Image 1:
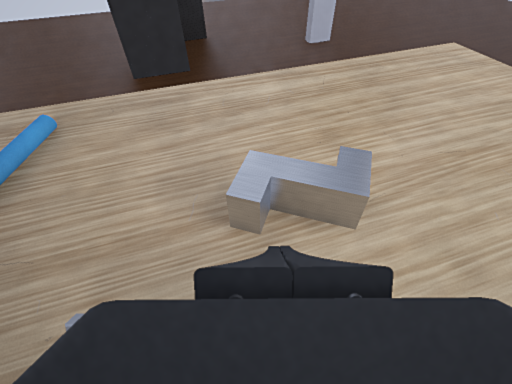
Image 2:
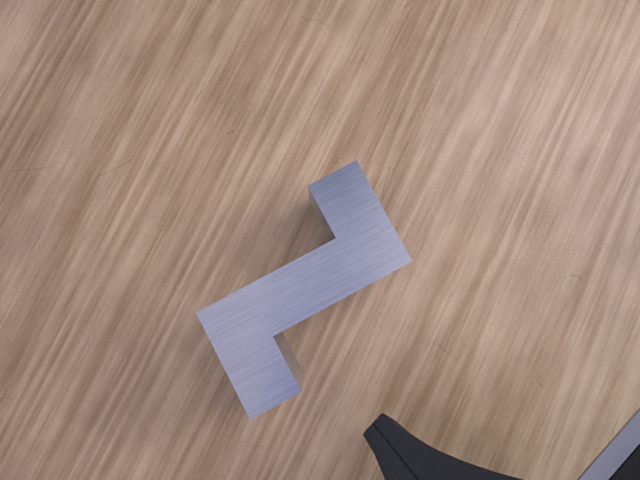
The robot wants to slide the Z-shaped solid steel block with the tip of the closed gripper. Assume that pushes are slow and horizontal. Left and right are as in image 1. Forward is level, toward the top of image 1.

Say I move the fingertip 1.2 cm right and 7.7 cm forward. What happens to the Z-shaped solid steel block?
It slides, and turns clockwise by about 30° (seen from above).
